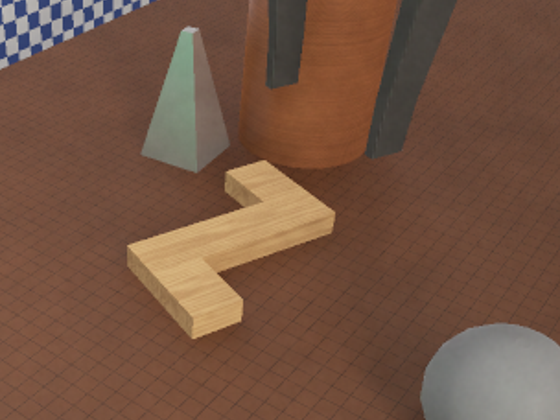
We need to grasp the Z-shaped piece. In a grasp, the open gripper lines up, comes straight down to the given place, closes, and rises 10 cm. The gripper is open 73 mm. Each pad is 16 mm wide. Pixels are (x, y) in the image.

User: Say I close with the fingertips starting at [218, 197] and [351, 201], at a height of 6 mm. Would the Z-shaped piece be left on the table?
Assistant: No.
